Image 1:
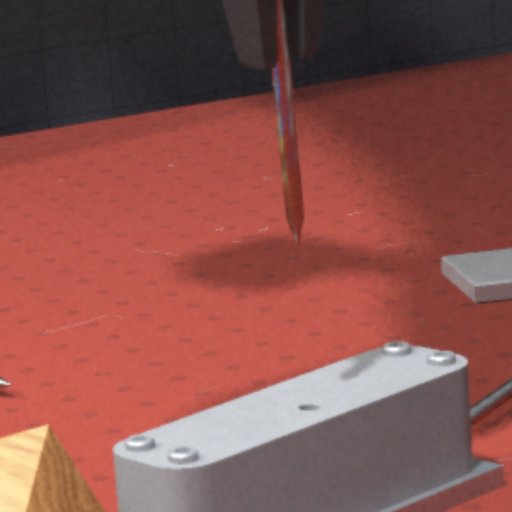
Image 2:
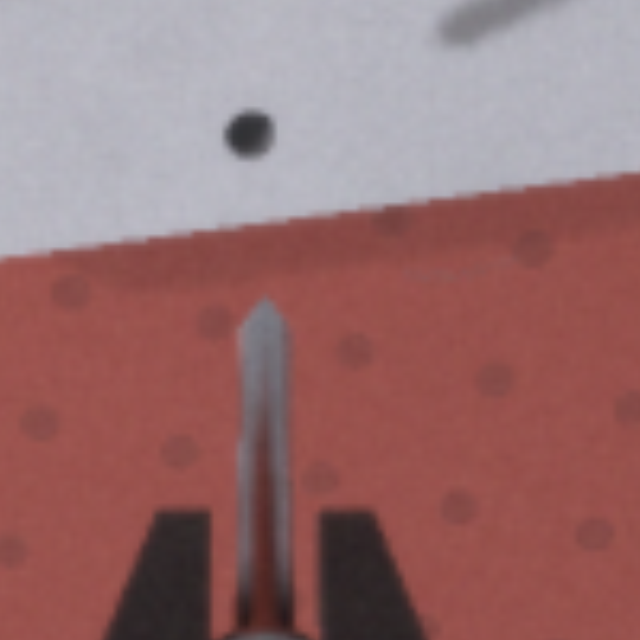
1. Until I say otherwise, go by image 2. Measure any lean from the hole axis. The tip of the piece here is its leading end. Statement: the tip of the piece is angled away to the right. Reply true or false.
true
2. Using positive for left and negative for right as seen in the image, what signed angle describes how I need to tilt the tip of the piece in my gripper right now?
3°
